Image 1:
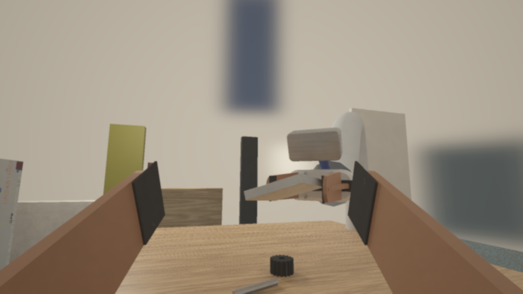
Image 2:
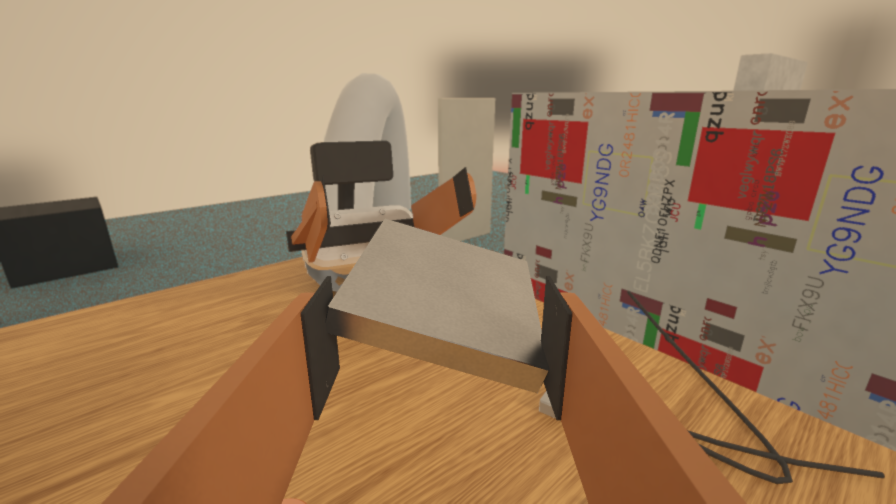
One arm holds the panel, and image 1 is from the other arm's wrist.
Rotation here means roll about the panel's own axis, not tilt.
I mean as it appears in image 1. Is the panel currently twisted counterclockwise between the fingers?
Yes

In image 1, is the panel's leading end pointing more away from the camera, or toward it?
Toward

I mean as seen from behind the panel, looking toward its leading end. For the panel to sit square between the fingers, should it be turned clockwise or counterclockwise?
Counterclockwise
